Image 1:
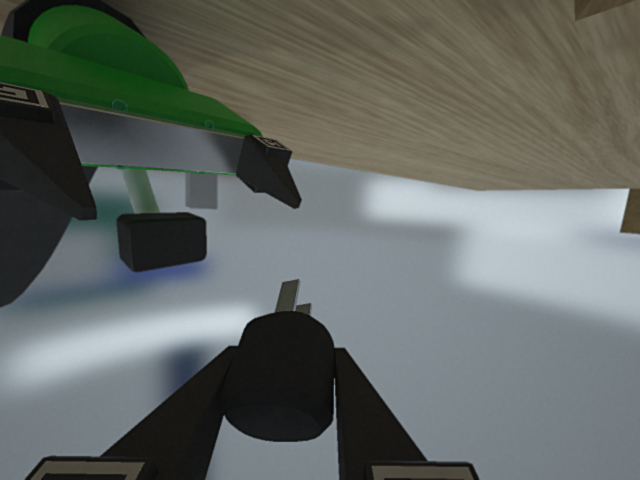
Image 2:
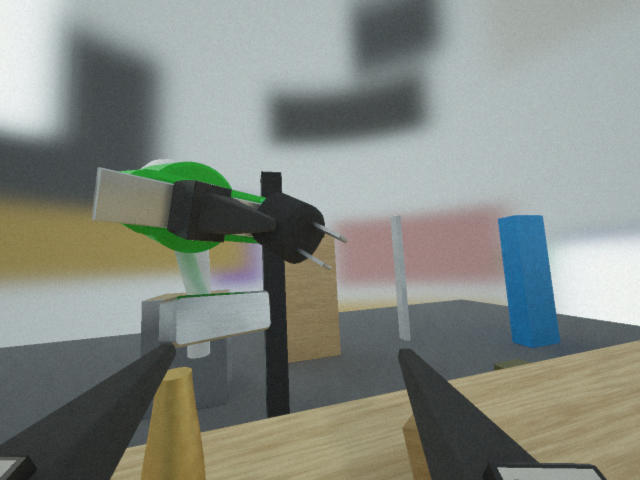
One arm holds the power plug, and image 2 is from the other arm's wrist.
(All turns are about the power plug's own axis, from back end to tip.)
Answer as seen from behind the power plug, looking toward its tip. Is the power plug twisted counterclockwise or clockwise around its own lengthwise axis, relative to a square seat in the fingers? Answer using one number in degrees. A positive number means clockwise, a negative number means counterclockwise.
-19
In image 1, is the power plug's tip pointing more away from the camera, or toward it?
Away
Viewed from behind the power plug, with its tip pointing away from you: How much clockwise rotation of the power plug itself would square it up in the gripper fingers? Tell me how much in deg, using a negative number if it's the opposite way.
19
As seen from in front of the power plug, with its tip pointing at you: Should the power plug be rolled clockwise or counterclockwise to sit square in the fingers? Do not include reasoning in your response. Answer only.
Counterclockwise
